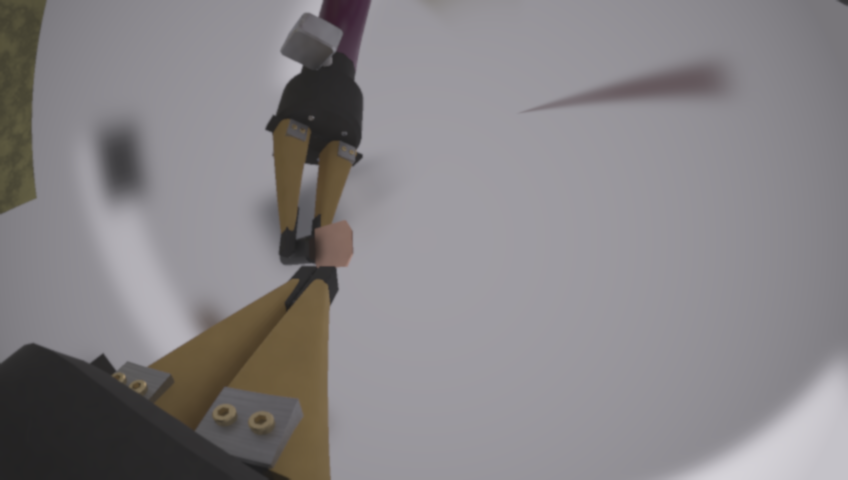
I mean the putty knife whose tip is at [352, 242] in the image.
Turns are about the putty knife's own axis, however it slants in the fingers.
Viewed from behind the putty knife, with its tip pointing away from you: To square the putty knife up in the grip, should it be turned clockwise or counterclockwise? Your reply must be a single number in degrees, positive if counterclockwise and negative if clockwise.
13
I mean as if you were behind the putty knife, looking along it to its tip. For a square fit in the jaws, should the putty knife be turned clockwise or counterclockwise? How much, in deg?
counterclockwise, 13°
